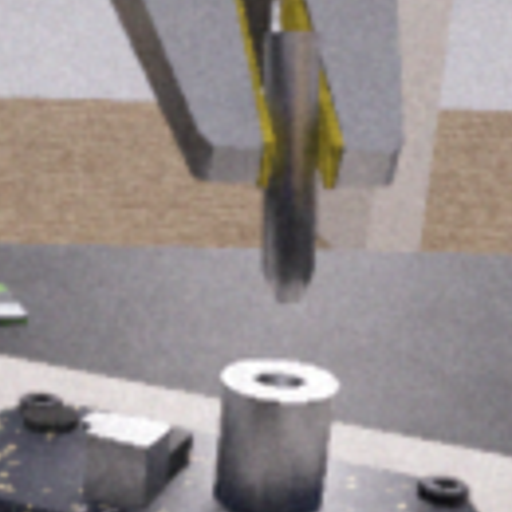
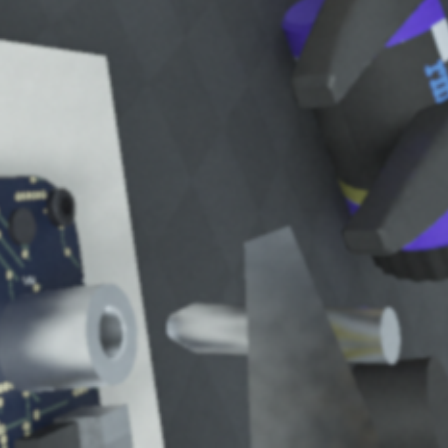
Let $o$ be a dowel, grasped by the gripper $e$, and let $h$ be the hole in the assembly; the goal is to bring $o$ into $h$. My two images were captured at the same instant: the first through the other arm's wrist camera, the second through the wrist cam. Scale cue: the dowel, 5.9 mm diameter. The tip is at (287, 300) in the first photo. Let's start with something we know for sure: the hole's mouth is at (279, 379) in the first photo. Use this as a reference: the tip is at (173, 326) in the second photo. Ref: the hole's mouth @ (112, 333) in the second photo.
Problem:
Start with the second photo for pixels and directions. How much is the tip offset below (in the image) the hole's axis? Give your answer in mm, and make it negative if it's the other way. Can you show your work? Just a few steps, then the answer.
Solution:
Tip at (173, 326), hole at (112, 333)
Gap along the axis ≈ 9.5 mm
Pushed straight in, it lands at (112, 333)
Its miss has a component of 0.0 px toward the top of the picture
Scale that way ≈ 7.9 px/mm
Offset = 0.0 / 7.9 = 0.0 mm
Answer: 0.0
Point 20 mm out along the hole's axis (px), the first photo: (297, 208)
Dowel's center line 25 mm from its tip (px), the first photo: (292, 73)
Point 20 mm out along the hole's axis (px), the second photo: (245, 318)
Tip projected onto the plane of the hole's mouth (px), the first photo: (279, 380)
